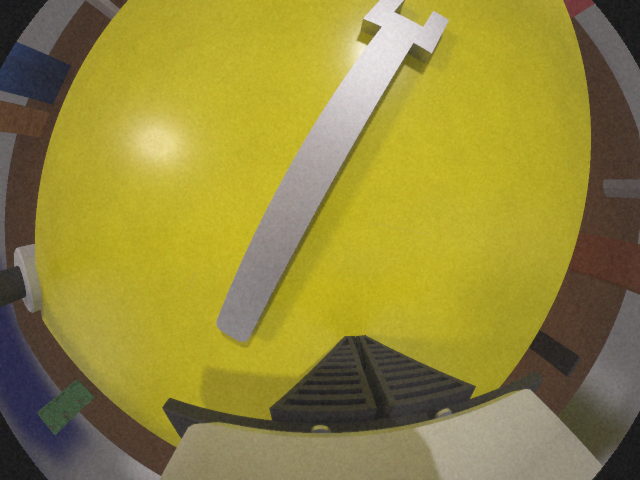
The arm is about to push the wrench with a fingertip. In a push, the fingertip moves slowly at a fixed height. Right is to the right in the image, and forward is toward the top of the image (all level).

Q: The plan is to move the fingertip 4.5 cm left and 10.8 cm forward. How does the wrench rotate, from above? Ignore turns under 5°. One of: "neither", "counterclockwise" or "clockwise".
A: clockwise

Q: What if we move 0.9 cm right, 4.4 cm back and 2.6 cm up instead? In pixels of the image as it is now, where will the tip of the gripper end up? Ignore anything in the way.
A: [370, 428]
